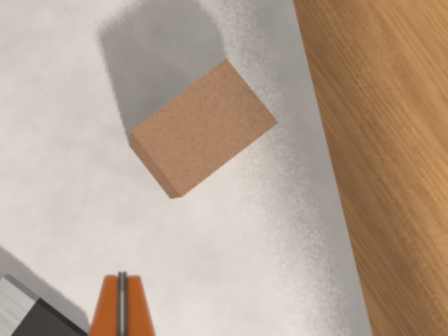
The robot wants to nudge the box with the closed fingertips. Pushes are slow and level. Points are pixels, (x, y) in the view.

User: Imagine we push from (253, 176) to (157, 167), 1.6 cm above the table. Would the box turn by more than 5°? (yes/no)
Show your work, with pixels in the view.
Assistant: In the view, it goes mostly left.
The center of mass is at (195, 135). Projected to the push's height, it's at (192, 138).
The push's line passes below the center of mass.
Pushing left, below the center of mass, turns it clockwise.
Answer: yes
